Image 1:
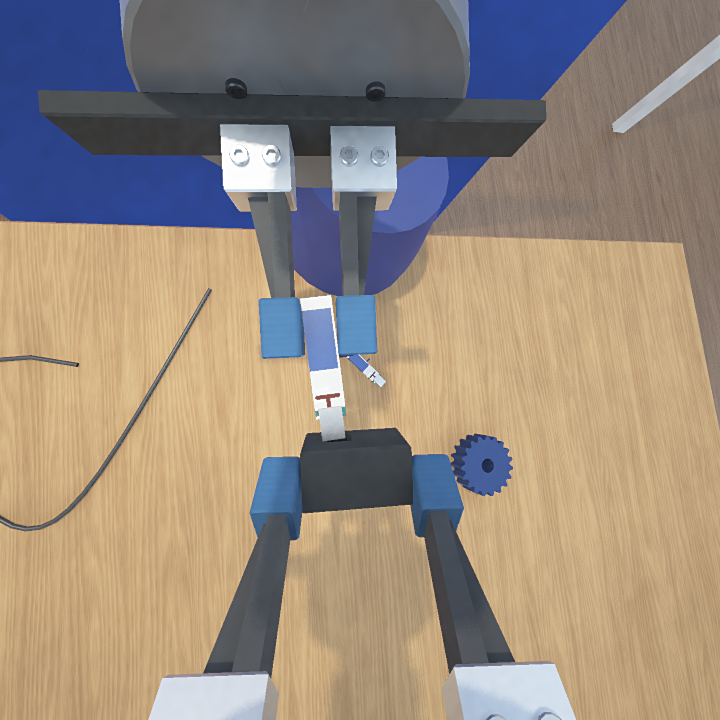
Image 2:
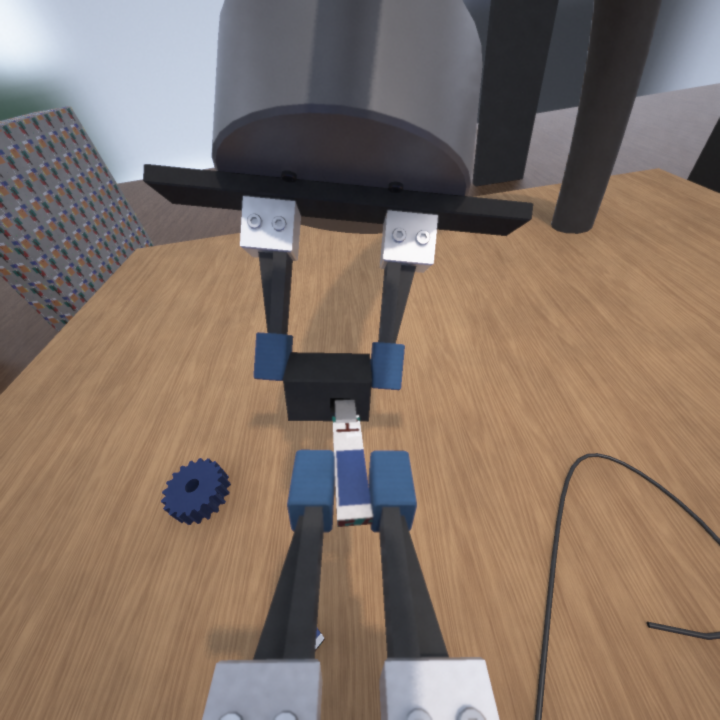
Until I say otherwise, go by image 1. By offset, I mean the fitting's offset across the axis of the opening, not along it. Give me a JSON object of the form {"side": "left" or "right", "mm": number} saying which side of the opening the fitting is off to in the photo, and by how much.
{"side": "left", "mm": 1.5}
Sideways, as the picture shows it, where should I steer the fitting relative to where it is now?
Further right
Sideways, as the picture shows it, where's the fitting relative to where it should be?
Too far left
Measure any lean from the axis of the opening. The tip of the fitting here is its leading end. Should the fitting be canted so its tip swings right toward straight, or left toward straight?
Left
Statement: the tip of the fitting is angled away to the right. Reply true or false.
true
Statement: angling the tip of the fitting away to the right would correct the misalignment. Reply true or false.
false
